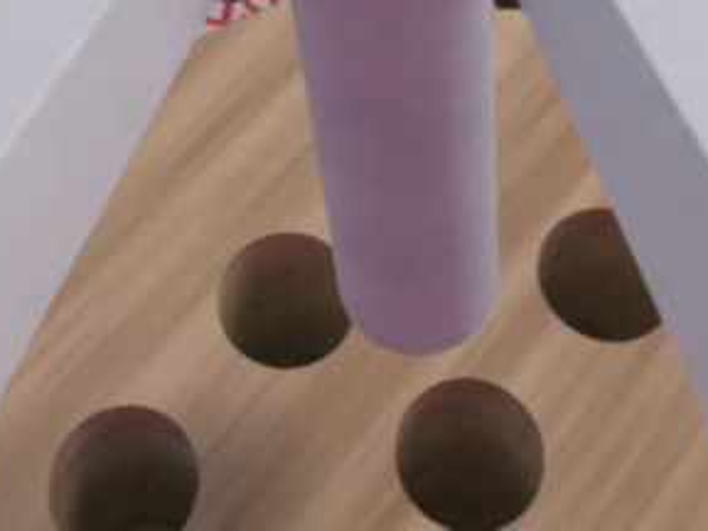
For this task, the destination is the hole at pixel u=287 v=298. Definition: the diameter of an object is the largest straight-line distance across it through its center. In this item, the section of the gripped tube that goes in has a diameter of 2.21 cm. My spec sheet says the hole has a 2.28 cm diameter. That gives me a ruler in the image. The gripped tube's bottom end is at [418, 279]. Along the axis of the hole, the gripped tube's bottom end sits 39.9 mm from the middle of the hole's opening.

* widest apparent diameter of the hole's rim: 141 px
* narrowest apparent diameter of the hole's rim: 136 px
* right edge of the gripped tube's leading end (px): [489, 276]
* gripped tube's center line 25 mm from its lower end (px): [409, 191]
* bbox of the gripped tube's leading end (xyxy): [347, 212, 489, 350]
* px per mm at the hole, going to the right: 6.2
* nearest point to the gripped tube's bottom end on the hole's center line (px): [278, 178]
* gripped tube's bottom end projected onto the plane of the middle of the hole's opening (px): [412, 394]

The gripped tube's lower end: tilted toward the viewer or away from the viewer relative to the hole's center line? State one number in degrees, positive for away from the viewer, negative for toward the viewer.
-1

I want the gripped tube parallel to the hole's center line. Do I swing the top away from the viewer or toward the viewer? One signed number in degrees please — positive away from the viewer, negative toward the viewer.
-1

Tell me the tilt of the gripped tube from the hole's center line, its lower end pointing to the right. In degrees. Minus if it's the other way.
4

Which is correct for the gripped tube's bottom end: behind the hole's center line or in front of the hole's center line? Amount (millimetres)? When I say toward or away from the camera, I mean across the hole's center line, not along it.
in front, 16 mm

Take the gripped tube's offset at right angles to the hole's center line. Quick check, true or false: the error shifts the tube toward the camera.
True
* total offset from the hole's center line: 25 mm
